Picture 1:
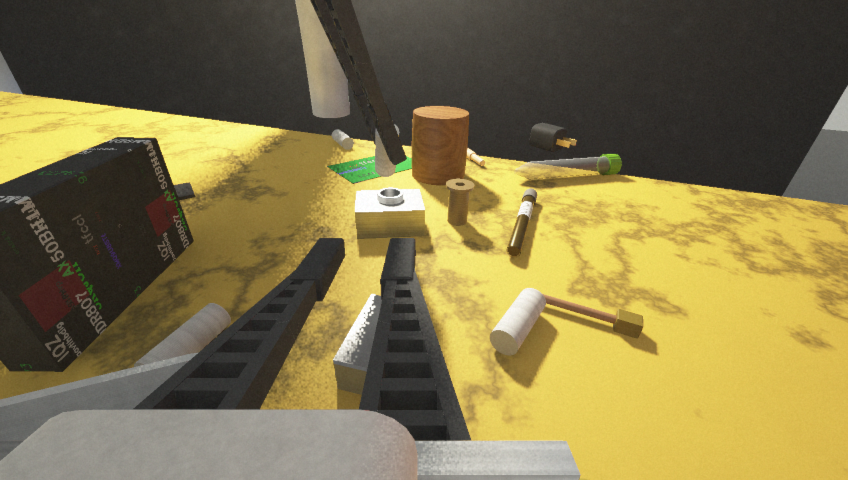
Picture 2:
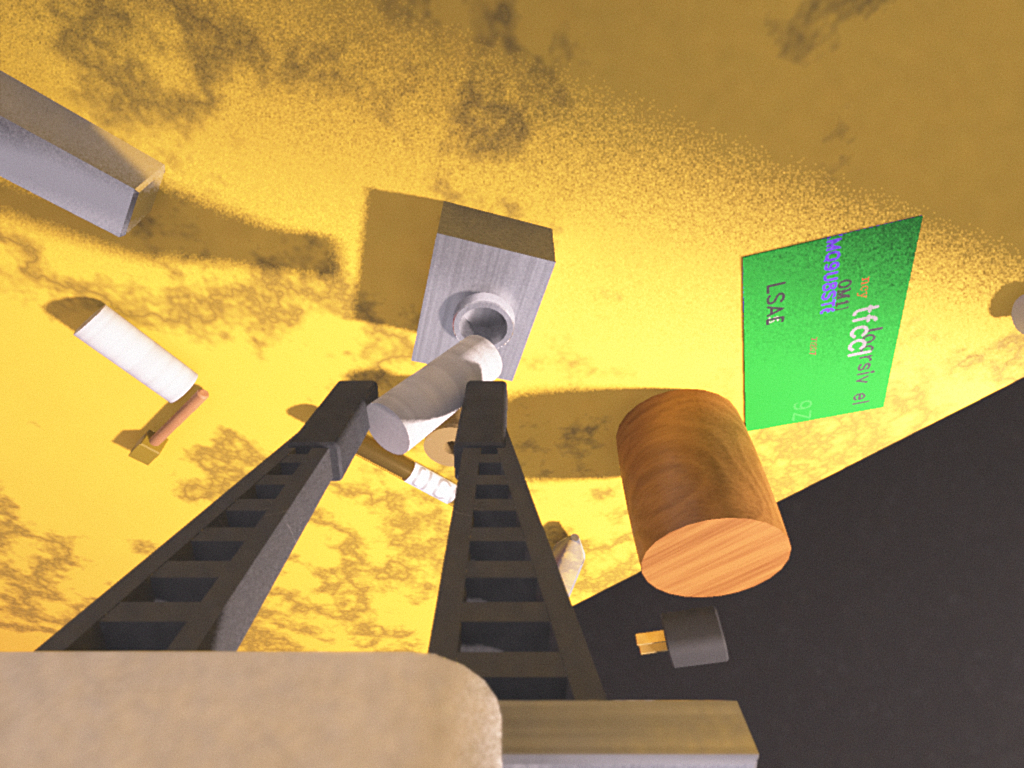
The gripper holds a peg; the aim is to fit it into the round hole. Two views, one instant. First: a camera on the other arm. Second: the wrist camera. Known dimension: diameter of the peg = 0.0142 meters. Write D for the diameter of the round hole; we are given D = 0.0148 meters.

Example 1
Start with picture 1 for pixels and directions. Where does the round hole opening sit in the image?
x=390, y=192
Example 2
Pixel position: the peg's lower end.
x=385, y=168
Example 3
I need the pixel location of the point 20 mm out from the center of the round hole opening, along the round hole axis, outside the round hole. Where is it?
x=389, y=166
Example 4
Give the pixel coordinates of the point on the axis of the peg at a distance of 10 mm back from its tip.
x=385, y=159
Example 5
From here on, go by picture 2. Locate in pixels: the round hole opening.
x=483, y=327
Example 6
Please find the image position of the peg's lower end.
x=480, y=358
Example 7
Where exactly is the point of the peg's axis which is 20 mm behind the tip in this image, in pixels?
x=435, y=392
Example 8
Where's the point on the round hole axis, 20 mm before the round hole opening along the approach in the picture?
x=480, y=369
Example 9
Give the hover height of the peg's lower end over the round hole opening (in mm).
18.6 mm
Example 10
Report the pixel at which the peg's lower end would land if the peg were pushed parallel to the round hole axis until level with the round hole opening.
x=483, y=319
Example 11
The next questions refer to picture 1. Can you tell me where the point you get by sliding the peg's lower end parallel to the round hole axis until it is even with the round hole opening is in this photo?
x=386, y=193
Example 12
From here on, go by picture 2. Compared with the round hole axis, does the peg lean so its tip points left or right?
Right
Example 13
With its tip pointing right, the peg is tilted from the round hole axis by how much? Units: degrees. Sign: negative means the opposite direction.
33
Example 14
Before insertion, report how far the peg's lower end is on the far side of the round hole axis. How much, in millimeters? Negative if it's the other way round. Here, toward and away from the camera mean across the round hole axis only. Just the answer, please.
-3.1
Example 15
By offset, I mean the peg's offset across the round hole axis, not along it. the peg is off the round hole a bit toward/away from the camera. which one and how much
toward, 3.1 mm
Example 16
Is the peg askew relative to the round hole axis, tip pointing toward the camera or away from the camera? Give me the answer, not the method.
Away
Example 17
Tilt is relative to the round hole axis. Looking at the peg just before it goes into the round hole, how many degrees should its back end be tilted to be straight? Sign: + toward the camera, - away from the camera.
-4°
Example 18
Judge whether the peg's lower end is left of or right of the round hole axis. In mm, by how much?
Left, 0.2 mm
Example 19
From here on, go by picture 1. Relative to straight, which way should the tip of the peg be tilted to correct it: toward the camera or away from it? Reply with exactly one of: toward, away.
toward
